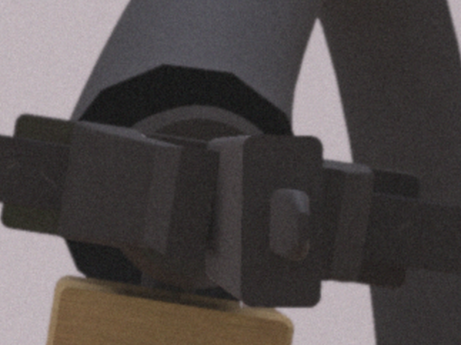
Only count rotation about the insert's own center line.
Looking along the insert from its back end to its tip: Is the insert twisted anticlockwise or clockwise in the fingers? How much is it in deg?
8.2 degrees clockwise
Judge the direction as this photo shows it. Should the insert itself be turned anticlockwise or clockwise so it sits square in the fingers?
clockwise
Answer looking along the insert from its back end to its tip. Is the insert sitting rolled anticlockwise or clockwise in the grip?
clockwise
